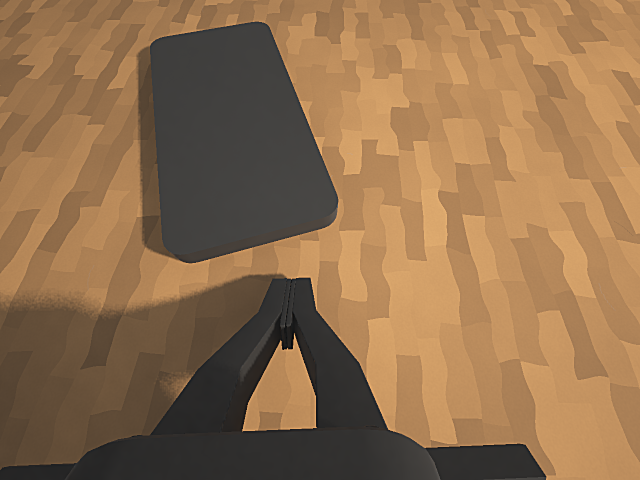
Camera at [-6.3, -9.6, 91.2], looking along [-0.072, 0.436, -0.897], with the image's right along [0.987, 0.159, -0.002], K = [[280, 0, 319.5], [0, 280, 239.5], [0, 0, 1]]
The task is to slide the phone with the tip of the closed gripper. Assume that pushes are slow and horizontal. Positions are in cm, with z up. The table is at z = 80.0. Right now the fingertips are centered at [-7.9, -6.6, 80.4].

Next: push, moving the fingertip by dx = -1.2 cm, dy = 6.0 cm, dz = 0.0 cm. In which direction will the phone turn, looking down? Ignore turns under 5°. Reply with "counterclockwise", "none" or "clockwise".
counterclockwise
